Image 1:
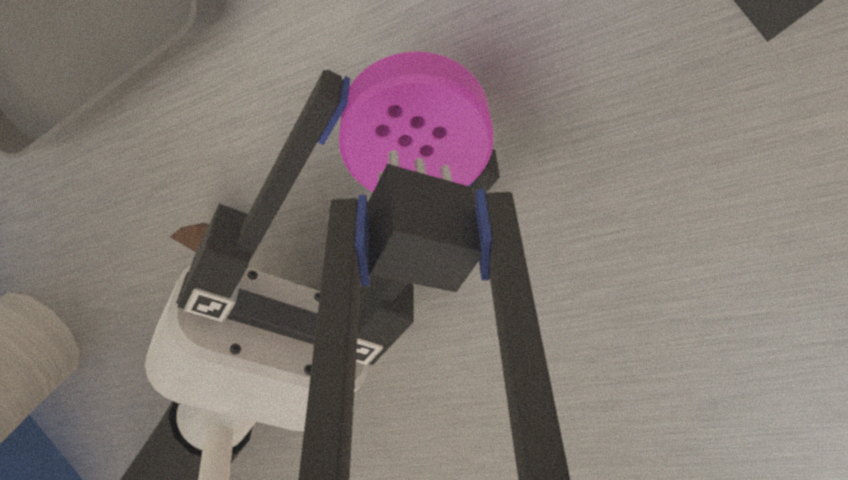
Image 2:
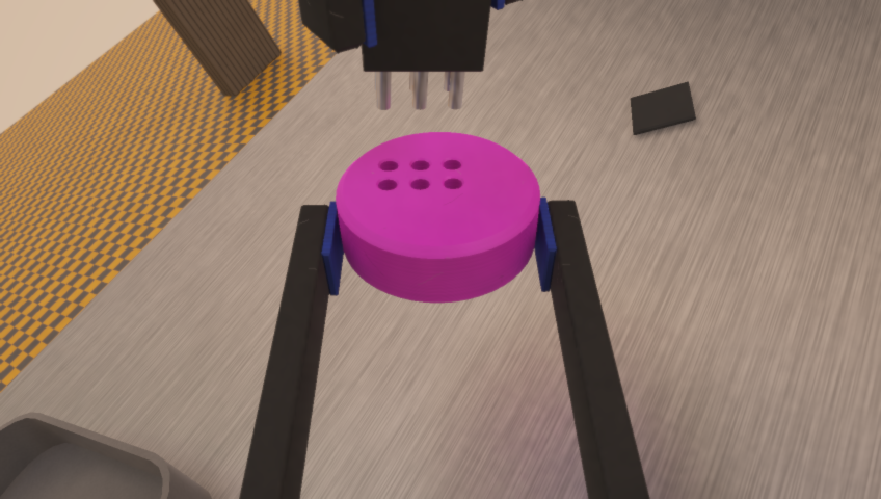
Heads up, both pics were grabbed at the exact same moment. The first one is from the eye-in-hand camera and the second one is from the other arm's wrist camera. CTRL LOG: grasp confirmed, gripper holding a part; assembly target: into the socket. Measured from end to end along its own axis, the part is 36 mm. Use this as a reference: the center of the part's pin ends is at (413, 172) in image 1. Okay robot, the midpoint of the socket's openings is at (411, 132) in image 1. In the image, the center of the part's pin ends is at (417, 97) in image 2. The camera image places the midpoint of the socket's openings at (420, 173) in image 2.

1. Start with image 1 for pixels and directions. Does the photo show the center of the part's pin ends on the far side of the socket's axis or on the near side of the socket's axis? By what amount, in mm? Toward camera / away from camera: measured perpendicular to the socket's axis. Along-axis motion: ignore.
0 mm
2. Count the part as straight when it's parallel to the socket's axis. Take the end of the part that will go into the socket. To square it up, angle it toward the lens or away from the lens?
Away from the lens
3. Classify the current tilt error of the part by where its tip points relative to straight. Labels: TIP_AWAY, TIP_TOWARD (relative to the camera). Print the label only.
TIP_TOWARD
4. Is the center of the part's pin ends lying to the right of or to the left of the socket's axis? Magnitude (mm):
0 mm
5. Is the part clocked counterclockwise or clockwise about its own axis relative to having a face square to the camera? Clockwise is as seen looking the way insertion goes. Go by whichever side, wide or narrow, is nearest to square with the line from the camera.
Clockwise
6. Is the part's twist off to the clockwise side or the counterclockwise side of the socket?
counterclockwise
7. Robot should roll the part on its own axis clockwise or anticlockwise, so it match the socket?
clockwise
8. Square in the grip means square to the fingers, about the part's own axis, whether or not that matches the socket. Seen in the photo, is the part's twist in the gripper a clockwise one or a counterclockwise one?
It's a clockwise twist.
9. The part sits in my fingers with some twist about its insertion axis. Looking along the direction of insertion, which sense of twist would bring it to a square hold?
Counterclockwise
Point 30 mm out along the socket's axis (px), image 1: (413, 193)
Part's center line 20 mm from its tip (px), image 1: (420, 220)
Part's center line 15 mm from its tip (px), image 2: (420, 33)
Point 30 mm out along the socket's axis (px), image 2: (415, 60)
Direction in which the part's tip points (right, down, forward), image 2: [-0.06, 0.74, 0.67]
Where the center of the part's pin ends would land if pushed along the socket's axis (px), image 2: (420, 172)
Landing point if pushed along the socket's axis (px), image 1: (412, 131)
